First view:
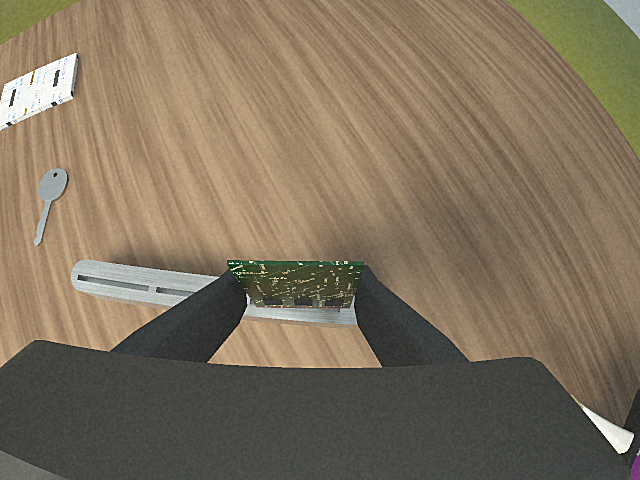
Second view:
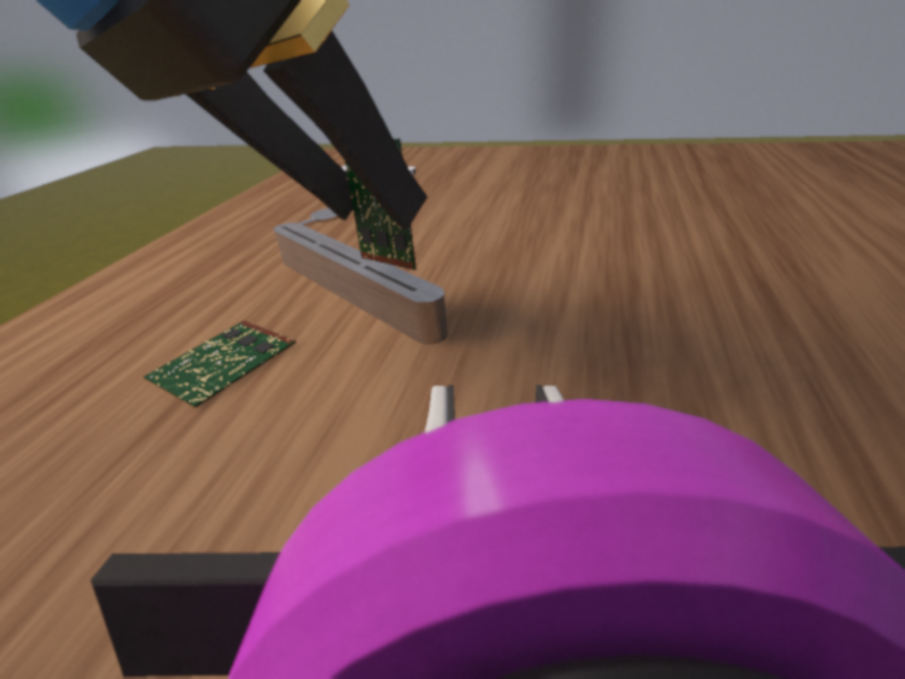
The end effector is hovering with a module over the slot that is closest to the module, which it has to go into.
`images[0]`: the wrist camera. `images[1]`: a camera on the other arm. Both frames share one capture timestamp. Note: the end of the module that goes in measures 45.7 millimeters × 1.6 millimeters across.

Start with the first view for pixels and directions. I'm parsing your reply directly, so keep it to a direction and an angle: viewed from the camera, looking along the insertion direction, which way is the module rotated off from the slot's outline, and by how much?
counterclockwise 3.1°

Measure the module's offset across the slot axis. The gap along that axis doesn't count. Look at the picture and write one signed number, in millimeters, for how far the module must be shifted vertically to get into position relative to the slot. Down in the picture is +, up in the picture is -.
-2 mm

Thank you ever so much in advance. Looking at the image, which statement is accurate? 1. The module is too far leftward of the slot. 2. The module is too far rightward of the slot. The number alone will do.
2

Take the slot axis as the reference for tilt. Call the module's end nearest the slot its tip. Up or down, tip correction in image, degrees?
Up 5.3°

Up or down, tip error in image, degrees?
Down 5.3°

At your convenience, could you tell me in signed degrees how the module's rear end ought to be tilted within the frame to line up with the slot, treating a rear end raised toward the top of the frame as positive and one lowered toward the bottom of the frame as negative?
-5.3°

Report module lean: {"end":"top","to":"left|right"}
{"end":"top","to":"left"}

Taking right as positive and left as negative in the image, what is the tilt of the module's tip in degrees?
6.5°

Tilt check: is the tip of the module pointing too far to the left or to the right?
right
